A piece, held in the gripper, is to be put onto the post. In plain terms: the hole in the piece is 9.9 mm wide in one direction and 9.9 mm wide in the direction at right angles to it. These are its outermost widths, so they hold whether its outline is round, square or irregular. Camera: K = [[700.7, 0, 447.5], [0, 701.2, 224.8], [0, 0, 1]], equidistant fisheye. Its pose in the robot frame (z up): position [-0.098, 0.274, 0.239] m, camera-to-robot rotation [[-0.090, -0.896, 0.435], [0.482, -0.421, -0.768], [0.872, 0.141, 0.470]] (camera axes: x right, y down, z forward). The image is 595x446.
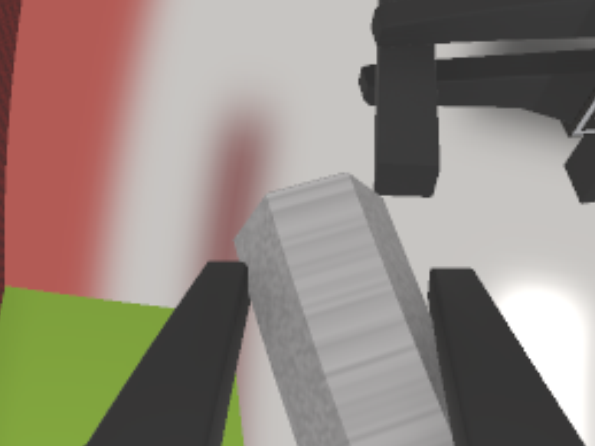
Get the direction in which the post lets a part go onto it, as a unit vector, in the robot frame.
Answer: [1.00, 0.00, 0.06]

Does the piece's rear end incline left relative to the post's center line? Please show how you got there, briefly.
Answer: Leading end at (308, 216)
20 mm back along its center line: (359, 361)
If it were straight, that would be at (301, 370)
The difference has a component of 58.0 px right
At about 8.64 px/mm, that's 58.0 / 8.64 = 6.7 mm
Its rear end leans asin(6.7 / 20) = 20° that way, so its leading end points left
Answer: no

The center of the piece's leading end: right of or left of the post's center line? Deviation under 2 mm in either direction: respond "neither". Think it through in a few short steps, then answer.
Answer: Leading end at (308, 216), post at (406, 181)
Gap along the axis ≈ 13.8 mm
Pushed straight on, it lands at (314, 127)
Its miss has a component of 92.8 px left
Scale that way ≈ 6.89 px/mm
Offset = 92.8 / 6.89 = 13.5 mm
Answer: left

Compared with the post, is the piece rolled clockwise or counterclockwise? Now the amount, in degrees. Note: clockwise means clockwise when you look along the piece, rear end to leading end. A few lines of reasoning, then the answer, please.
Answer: Across its leading end, its midline runs from (237, 236) to (377, 197)
Matched to the post, that would run from (237, 236) to (377, 197)
So it's rolled about 0°
Answer: 0 degrees

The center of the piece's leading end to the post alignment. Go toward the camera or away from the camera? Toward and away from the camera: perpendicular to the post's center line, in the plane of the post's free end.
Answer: away

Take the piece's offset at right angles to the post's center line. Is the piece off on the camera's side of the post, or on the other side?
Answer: the camera's side

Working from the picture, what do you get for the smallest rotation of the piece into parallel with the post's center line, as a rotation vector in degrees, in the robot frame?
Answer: [0, -18, 7]
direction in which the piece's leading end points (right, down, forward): [-0.37, -0.84, 0.39]
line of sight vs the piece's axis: 62 degrees
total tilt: 20 degrees
